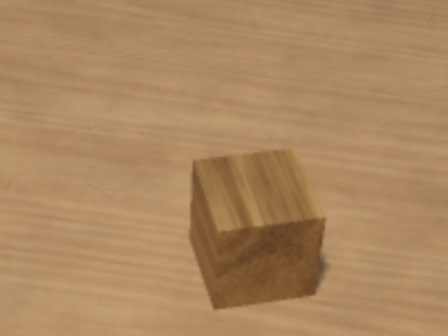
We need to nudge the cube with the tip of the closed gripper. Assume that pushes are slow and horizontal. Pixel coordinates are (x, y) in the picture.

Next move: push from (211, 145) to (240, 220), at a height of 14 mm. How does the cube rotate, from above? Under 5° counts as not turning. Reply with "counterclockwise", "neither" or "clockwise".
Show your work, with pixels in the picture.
In the picture, it goes mostly down.
The center of mass is at (254, 228). Projected to the push's height, it's at (253, 245).
The push's line passes through the center of mass.
Pushing down, through the center of mass, slides it with almost no turn.
Answer: neither
